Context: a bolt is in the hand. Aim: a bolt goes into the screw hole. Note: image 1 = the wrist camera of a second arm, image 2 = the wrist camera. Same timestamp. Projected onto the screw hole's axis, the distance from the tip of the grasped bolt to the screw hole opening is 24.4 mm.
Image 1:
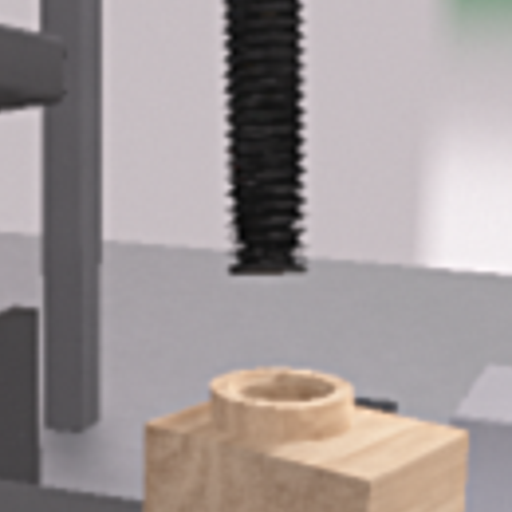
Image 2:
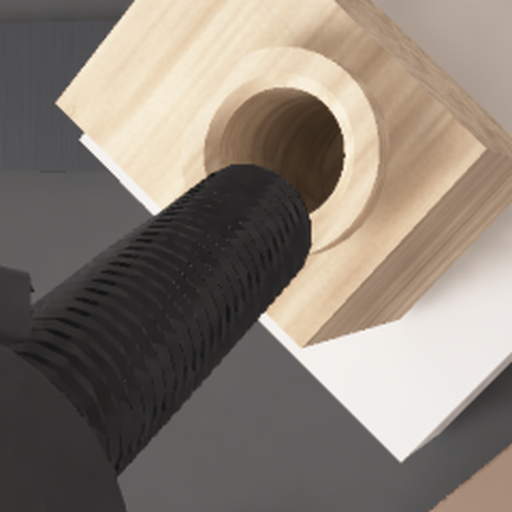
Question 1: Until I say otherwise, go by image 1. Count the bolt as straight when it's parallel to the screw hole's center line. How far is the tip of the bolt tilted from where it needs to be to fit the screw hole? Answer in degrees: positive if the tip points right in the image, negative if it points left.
+3°
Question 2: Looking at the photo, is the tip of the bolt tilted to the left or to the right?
To the right.
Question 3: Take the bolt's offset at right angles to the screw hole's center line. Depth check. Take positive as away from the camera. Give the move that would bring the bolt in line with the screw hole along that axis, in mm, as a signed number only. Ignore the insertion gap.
-11.2
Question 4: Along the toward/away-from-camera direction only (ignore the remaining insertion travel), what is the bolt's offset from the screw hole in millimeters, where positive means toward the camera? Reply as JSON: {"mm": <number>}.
{"mm": -11.2}
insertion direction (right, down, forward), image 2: [0.33, -0.21, 0.92]
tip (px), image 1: [267, 273]
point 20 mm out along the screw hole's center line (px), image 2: [241, 148]
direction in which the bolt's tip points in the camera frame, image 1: [0.02, 1.00, 0.00]
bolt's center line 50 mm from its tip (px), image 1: [264, 61]
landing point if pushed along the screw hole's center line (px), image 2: [291, 229]
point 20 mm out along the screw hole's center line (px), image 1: [284, 302]
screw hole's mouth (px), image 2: [277, 154]
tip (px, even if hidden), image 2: [248, 229]
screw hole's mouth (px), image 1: [281, 386]
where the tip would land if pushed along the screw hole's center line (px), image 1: [264, 373]
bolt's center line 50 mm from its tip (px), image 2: [135, 332]
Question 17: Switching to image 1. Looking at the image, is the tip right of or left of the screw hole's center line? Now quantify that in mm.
left, 4.1 mm
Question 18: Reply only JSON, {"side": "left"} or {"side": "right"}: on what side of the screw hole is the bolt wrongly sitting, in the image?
{"side": "left"}
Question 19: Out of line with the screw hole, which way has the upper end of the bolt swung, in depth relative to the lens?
Away from the lens
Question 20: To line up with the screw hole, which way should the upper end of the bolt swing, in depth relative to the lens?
Toward the lens
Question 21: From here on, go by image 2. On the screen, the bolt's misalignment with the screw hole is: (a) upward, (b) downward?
(b) downward
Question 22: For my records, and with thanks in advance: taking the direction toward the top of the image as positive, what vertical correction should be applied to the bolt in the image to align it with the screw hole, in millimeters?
+11.4 mm
